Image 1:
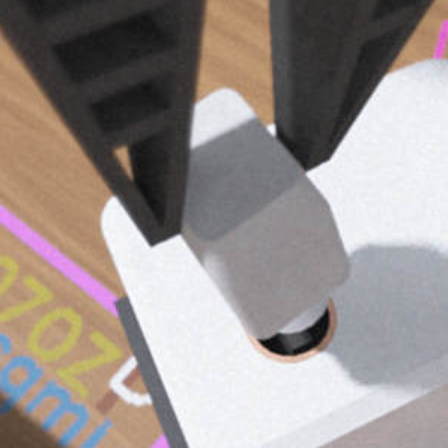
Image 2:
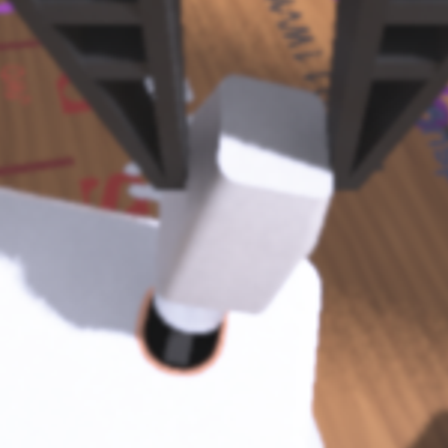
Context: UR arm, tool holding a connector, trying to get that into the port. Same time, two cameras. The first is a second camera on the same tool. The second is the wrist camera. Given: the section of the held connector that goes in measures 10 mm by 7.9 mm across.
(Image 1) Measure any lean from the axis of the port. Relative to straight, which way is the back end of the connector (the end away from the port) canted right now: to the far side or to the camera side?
Camera side

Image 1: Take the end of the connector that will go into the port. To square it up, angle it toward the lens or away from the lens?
Toward the lens

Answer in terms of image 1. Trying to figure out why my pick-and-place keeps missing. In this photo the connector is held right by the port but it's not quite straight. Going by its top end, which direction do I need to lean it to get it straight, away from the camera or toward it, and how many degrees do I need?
Away from the camera, 4°

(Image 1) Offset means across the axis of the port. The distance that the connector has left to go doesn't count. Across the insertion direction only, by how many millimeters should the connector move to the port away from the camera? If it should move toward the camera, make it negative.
+0.7 mm

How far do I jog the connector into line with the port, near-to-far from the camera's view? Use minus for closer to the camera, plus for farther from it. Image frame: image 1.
+0.7 mm

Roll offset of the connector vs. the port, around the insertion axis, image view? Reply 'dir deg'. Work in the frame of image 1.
ccw 8

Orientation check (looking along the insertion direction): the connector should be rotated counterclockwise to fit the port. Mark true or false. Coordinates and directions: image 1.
False

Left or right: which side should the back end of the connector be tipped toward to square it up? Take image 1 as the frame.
Right
